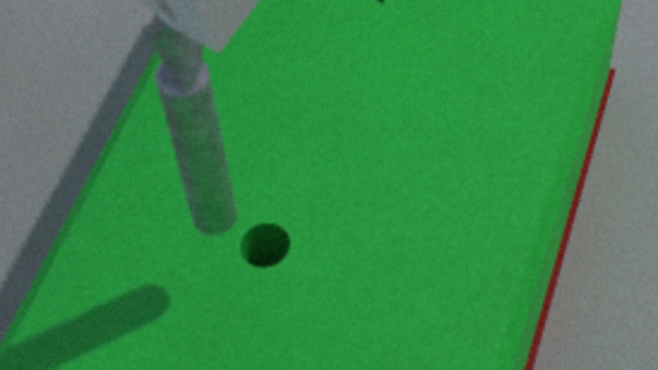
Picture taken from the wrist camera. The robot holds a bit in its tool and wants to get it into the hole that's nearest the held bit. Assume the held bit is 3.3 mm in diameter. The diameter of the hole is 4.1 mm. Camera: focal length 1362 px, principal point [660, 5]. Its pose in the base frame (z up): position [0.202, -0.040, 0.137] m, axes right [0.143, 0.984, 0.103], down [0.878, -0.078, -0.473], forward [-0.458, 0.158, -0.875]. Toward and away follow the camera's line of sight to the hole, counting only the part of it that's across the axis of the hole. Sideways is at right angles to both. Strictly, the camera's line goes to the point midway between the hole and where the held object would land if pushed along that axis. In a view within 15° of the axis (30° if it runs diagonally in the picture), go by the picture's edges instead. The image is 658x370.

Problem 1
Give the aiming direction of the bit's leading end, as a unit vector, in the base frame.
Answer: [0.08, -0.08, -0.99]
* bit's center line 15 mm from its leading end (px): [193, 125]
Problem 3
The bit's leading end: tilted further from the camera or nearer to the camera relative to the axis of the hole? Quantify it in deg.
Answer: further, 1.5°
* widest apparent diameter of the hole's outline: 51 px
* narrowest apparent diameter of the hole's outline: 44 px
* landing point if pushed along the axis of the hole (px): [231, 267]
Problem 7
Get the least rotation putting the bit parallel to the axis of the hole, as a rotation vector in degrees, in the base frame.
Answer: [2, -1, 0]
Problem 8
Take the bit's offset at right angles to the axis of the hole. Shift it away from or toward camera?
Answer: Away
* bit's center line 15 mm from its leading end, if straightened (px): [184, 122]
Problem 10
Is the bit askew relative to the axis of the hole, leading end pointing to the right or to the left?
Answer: left
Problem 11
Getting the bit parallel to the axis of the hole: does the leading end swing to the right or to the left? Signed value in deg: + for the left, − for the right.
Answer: -2.1
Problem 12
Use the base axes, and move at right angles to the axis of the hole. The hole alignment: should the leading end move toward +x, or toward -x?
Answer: -x
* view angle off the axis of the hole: 25.5°
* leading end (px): [215, 217]
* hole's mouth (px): [265, 245]
